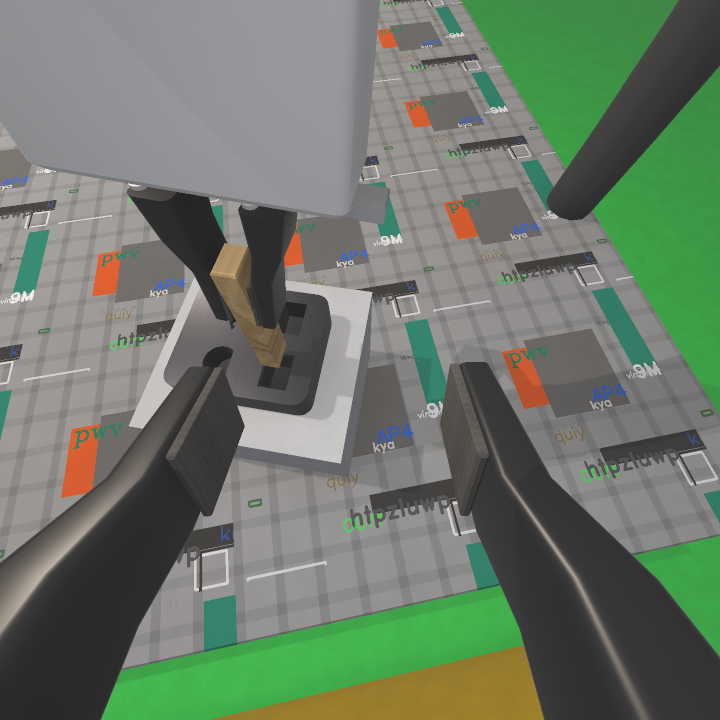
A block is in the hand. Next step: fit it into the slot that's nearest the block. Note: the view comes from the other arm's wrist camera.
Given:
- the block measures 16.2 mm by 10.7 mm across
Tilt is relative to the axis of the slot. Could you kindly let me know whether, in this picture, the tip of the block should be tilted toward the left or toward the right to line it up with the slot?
The tip should be tilted toward the right.
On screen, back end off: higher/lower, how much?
Higher, 2°
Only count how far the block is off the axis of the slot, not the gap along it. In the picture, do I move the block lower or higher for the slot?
Move it lower in the picture.
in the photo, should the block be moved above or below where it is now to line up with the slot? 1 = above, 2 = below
2
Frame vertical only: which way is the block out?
Toward the top
